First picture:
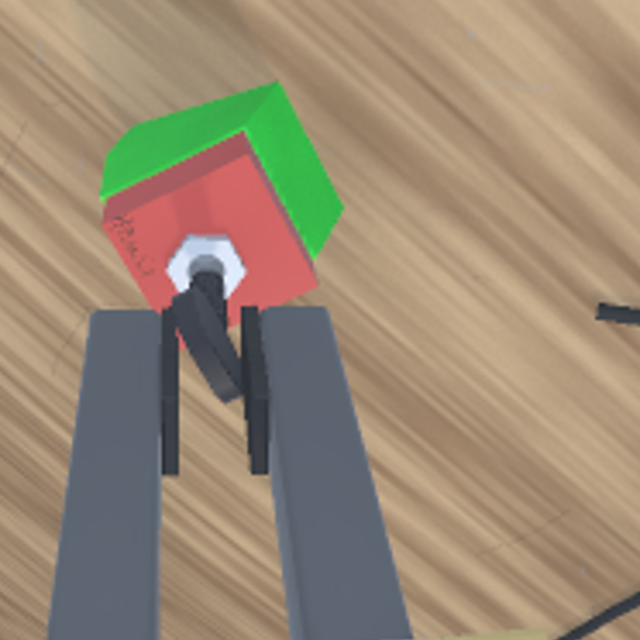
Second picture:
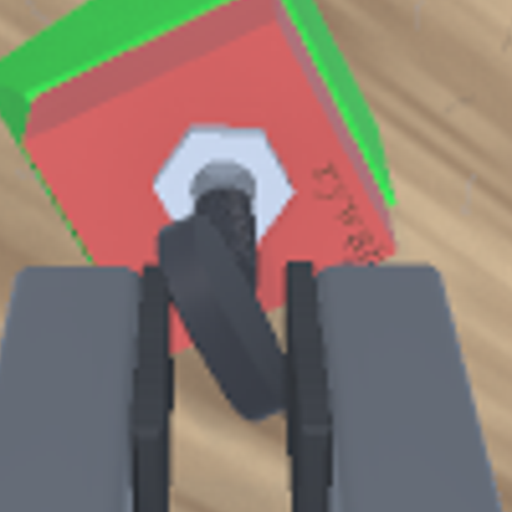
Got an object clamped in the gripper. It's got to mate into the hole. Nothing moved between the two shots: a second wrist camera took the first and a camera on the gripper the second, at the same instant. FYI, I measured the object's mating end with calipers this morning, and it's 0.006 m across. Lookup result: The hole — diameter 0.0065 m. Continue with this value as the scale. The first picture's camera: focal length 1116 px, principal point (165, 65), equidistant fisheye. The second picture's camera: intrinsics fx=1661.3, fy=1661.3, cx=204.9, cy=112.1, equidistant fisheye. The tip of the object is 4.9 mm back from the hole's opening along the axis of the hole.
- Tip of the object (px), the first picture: (207, 284)
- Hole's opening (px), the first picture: (206, 271)
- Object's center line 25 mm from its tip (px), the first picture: (211, 361)
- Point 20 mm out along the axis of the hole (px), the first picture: (209, 328)
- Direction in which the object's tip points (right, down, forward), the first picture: [0.01, -0.27, 0.96]
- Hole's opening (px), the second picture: (223, 190)
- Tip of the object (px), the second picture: (223, 212)
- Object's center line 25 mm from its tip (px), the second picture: (226, 346)
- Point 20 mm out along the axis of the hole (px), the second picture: (225, 288)
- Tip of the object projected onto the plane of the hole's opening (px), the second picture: (223, 190)
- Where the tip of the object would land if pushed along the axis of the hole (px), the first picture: (206, 271)
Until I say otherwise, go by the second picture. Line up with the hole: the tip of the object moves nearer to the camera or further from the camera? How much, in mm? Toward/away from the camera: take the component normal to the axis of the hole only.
0.0 mm
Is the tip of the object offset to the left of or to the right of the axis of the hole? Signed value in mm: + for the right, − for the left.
0.0
